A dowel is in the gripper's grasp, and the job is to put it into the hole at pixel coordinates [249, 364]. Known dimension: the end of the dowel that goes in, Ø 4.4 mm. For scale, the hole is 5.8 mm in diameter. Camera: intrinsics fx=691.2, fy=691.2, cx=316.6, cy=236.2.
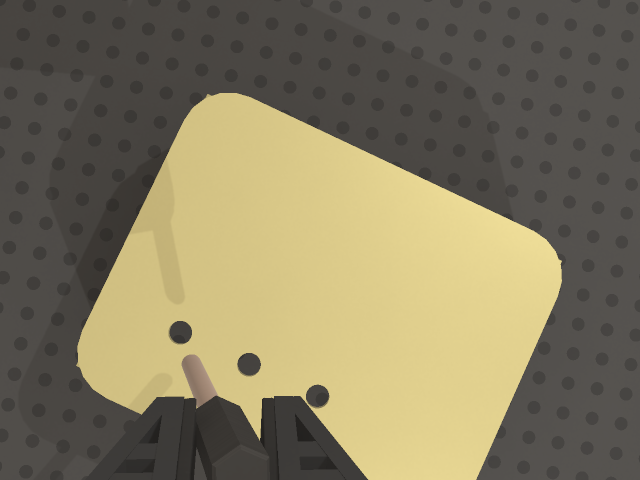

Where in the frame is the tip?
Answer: (191, 363)

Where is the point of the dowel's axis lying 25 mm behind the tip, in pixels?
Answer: (204, 394)

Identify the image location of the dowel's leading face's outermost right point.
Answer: (200, 362)

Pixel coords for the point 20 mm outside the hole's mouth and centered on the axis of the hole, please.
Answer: (243, 377)

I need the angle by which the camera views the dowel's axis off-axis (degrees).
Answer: 15

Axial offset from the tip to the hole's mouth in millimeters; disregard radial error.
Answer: Unclear from nearly end-on: probably 3 to 22 mm. A side view would help.

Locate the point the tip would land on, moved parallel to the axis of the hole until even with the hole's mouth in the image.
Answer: (197, 357)

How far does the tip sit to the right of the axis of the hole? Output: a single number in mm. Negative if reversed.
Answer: -13

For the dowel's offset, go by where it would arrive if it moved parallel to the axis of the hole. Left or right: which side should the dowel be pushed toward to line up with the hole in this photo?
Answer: right

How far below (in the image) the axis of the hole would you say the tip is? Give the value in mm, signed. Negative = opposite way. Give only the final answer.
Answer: -2

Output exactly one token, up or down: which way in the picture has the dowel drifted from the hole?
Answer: up

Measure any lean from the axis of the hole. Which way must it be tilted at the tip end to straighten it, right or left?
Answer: right

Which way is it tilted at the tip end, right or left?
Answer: left

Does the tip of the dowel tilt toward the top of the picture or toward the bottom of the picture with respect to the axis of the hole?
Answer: Up
